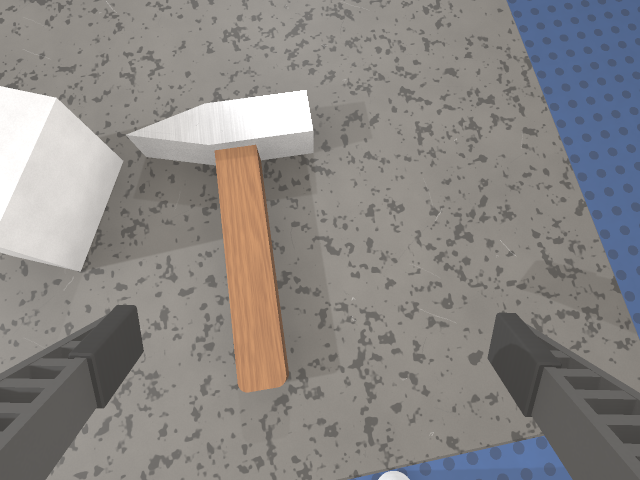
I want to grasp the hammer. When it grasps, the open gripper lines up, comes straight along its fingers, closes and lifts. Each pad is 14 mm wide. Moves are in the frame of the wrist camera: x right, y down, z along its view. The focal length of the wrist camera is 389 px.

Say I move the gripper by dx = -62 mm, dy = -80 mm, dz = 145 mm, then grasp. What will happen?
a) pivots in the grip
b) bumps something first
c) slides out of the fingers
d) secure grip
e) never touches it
d

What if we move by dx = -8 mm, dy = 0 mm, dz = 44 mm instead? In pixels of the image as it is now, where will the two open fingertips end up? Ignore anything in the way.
[170, 305] and [426, 310]

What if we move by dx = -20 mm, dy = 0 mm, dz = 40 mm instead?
[138, 306] and [401, 312]

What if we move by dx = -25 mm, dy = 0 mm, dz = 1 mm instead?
[61, 328] and [410, 335]

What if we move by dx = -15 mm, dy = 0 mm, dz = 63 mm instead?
[170, 298] and [400, 303]
